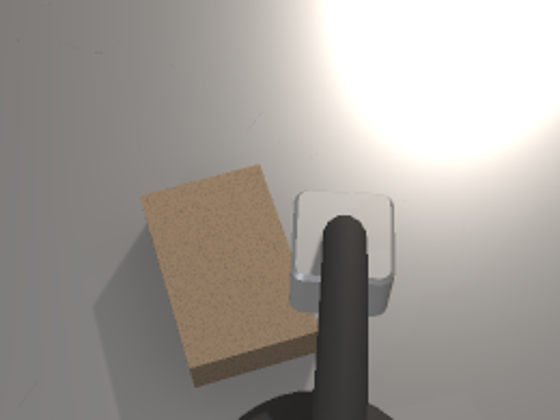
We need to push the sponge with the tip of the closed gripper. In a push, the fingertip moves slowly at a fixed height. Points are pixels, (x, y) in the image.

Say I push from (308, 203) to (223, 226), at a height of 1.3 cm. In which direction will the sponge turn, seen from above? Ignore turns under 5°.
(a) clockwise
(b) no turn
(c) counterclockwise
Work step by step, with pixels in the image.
In the image, it goes mostly left.
The center of mass is at (227, 273).
The push's line passes above the center of mass.
Pushing left, above the center of mass, turns it counterclockwise.
Answer: c
